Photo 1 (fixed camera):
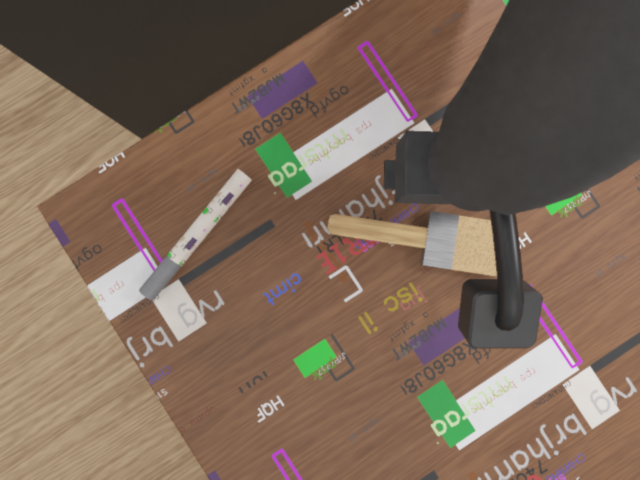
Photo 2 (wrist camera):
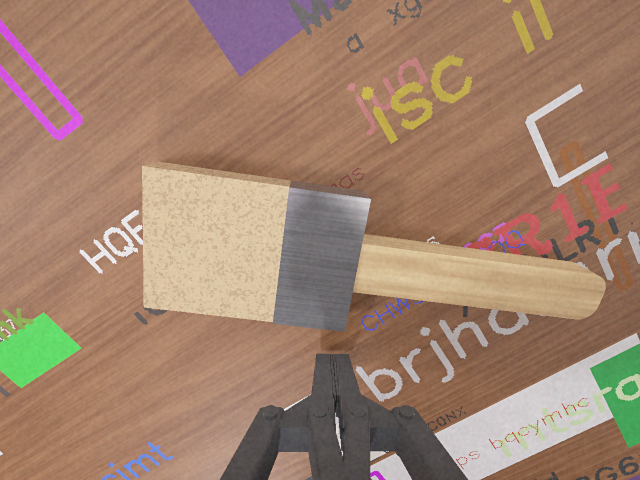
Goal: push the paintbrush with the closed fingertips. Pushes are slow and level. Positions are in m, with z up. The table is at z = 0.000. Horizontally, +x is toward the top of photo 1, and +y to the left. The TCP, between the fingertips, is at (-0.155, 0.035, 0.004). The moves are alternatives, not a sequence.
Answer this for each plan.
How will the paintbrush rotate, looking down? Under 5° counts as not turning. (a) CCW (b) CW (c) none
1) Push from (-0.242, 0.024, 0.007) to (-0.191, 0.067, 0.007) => b
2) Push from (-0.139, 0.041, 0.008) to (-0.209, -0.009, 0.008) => b
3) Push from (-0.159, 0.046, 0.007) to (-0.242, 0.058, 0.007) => a
